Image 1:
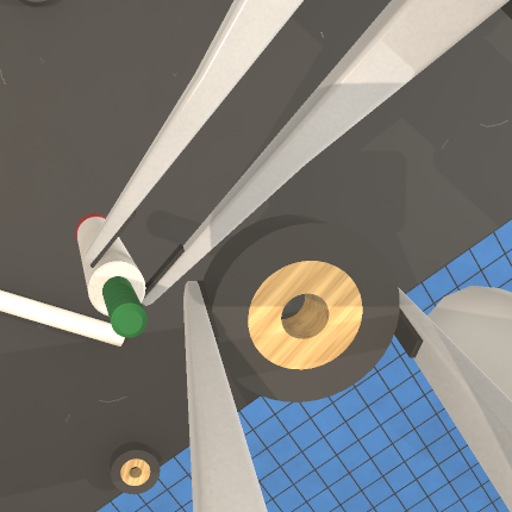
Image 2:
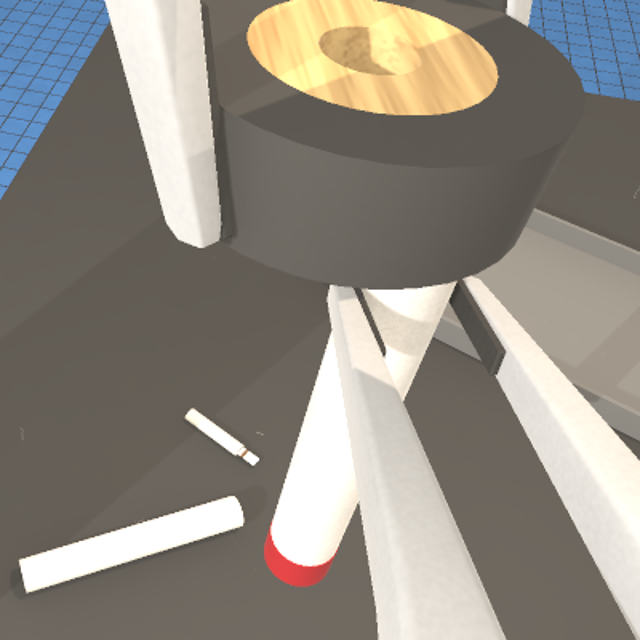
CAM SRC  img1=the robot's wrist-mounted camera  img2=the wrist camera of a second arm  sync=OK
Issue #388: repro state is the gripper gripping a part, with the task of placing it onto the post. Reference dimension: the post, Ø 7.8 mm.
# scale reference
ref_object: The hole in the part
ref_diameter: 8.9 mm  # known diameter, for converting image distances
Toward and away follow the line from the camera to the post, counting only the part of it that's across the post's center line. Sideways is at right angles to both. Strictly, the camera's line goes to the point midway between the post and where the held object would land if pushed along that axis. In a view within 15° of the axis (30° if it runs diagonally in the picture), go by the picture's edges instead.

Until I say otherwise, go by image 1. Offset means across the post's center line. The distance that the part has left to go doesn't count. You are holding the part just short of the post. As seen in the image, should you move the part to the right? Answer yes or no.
No
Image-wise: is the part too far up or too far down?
Too far up
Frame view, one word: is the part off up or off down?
up
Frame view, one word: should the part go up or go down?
down
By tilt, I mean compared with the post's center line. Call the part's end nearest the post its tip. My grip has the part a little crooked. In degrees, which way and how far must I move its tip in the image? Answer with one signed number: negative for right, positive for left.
2.6°
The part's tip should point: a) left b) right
a
